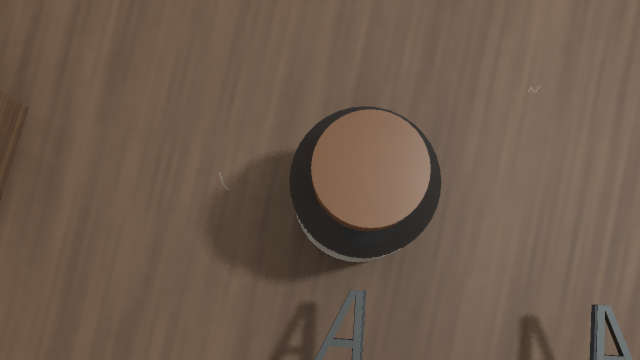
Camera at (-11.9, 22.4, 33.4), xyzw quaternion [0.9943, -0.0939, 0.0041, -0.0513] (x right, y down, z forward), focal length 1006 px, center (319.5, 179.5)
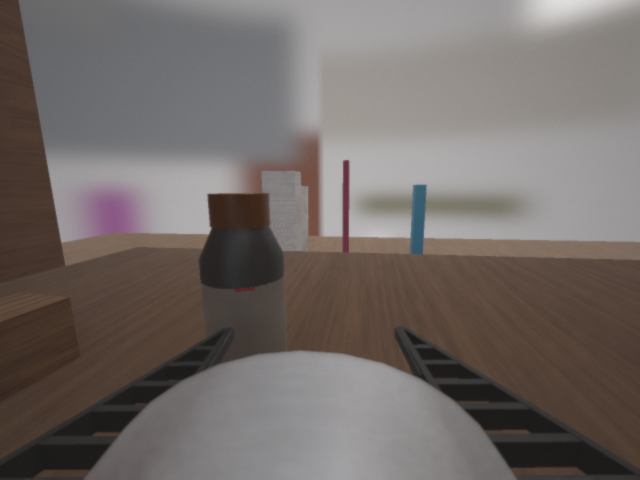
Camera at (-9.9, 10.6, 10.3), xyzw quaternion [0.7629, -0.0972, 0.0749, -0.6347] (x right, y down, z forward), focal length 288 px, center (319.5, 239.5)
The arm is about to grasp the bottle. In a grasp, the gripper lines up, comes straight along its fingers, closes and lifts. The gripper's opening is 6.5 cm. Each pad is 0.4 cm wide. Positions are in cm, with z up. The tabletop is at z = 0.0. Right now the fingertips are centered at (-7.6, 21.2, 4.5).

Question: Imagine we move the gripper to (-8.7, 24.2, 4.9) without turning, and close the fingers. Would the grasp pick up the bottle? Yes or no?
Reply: No

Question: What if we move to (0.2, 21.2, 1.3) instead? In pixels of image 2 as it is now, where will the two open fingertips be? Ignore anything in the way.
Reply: (403, 371) and (535, 370)

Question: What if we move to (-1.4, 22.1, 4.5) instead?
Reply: (365, 307) and (499, 306)

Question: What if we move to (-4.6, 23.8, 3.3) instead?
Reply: (297, 321) and (421, 321)

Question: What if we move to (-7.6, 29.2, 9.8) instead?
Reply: (234, 193) and (336, 192)

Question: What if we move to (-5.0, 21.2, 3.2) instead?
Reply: (297, 351) and (446, 350)

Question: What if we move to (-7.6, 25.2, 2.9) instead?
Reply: (239, 323) and (357, 322)

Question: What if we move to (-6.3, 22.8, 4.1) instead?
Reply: (264, 319) and (401, 318)

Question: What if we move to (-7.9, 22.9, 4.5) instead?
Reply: (227, 315) and (368, 314)
